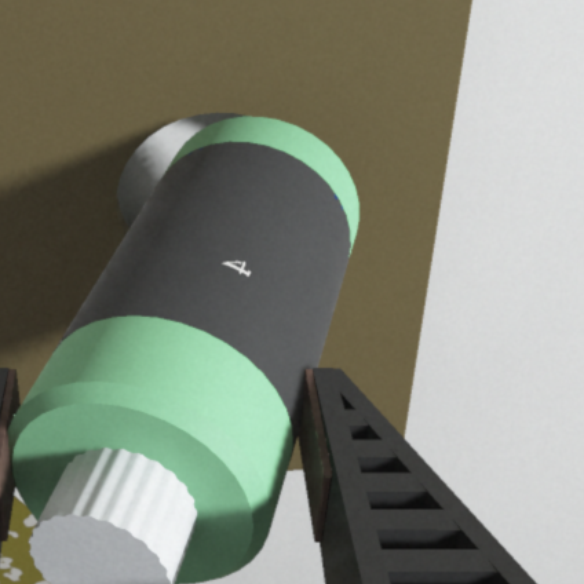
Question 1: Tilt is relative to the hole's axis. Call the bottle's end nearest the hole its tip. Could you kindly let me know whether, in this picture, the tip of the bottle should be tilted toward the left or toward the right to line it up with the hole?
The tip should be tilted toward the left.
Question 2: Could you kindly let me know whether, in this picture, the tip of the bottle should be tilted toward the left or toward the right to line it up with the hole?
The tip should be tilted toward the left.
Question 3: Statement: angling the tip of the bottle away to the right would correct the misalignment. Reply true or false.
false
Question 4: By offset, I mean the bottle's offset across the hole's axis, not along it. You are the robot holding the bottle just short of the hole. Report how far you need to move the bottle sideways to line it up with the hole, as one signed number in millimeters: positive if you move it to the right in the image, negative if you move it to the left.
-9.3 mm
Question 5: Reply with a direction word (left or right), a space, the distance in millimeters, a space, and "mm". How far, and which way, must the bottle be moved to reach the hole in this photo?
left 9.3 mm
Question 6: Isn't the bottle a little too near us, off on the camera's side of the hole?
Yes
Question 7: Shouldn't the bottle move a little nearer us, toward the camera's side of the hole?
No
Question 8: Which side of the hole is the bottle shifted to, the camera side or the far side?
The camera side, 6.5 mm.
